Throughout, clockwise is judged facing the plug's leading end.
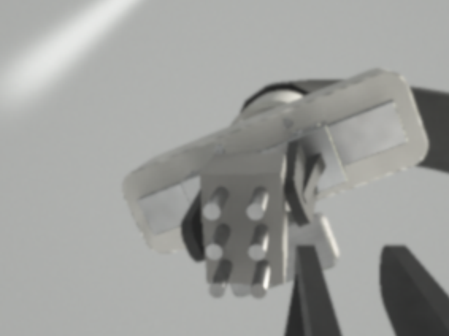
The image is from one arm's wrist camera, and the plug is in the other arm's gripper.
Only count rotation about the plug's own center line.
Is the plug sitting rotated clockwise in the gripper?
yes
